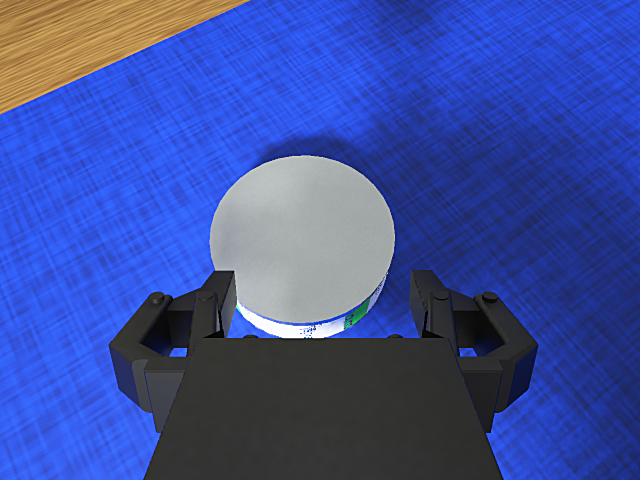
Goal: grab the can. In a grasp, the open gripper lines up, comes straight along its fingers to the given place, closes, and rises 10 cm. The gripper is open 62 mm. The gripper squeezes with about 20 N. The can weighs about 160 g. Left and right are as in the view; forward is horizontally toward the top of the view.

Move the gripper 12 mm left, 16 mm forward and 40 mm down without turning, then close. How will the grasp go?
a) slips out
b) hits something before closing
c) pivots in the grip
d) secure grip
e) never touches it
b
